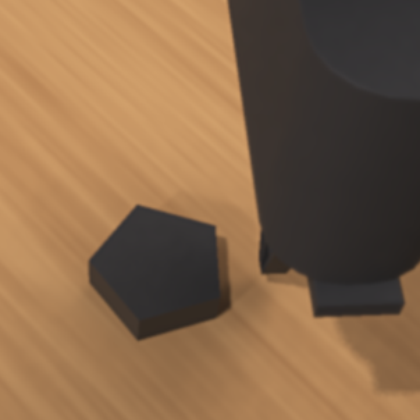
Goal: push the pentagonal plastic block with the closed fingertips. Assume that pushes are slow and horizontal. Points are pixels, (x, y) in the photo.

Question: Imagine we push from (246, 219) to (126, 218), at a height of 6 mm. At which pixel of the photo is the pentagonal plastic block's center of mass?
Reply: (159, 271)

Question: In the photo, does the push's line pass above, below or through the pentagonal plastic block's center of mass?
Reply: Above it

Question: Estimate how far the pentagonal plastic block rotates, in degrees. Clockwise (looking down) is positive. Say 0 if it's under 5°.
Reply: -15
